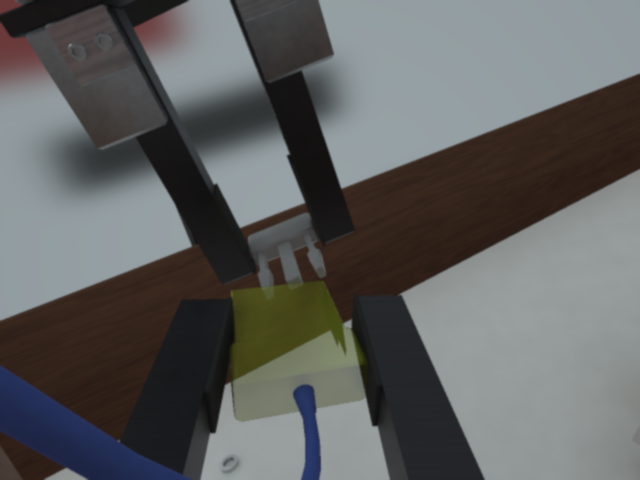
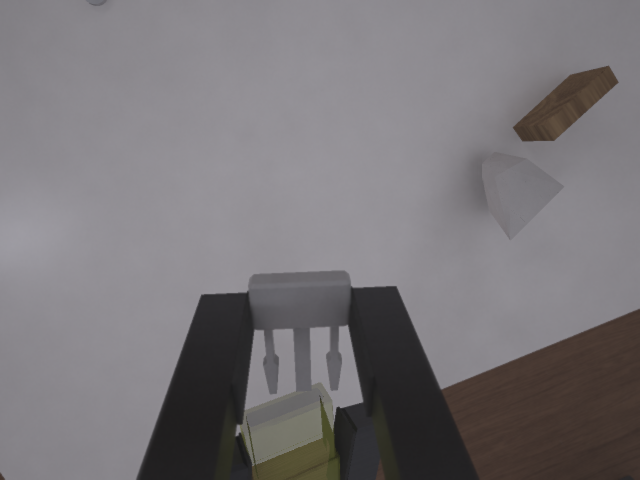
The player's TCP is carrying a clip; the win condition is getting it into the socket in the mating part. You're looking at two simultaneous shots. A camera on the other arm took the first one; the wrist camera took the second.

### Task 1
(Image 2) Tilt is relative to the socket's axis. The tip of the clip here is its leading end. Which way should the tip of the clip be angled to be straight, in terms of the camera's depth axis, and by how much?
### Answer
Toward the camera, 1.7°

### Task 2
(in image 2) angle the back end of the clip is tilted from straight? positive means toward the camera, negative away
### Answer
+1.7°

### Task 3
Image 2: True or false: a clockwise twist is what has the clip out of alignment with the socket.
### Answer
True

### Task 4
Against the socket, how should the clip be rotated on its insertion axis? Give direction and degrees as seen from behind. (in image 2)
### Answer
Anticlockwise 20.6°

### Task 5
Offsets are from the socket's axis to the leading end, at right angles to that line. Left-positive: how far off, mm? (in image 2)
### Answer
-6.8 mm

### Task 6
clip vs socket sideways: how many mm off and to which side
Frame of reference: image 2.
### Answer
6.8 mm, right

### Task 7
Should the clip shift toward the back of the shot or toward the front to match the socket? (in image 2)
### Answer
Toward the front

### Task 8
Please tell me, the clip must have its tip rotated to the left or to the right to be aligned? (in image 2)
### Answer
To the right.

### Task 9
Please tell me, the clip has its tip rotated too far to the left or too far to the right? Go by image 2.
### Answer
Too far to the left.

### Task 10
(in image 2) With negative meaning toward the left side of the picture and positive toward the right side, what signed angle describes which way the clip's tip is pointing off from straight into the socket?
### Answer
-2.2°
